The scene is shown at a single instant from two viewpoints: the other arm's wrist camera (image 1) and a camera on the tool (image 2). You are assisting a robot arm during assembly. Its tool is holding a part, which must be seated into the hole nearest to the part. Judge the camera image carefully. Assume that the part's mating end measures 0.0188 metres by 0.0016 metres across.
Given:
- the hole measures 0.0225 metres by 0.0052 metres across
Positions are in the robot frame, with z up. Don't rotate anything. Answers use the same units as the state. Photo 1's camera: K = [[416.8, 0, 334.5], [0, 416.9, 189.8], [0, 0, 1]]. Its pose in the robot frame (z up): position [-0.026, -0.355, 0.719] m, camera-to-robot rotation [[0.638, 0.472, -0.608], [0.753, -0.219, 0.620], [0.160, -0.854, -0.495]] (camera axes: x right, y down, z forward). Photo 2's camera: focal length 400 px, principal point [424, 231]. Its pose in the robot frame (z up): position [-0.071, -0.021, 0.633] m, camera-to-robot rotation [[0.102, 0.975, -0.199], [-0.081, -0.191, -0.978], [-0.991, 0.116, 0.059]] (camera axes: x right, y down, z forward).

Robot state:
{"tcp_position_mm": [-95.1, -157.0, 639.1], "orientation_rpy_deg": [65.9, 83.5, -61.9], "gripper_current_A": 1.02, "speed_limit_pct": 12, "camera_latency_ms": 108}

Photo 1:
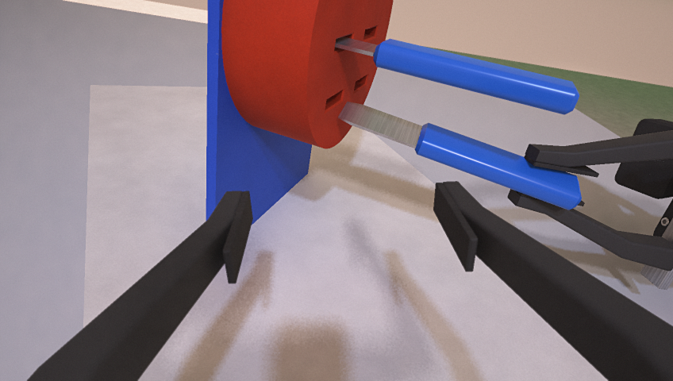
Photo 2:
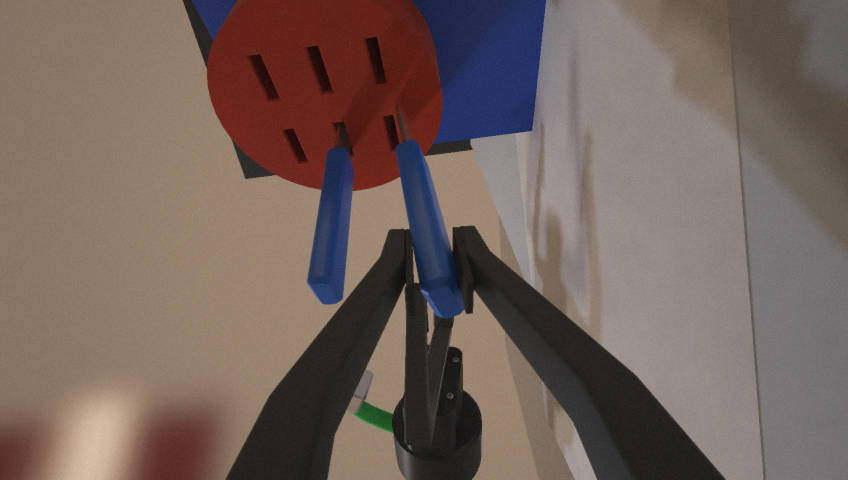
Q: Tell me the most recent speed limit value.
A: 12%
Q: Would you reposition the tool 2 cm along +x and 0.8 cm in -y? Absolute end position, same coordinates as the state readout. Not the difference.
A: [-75.1, -165.0, 639.1]
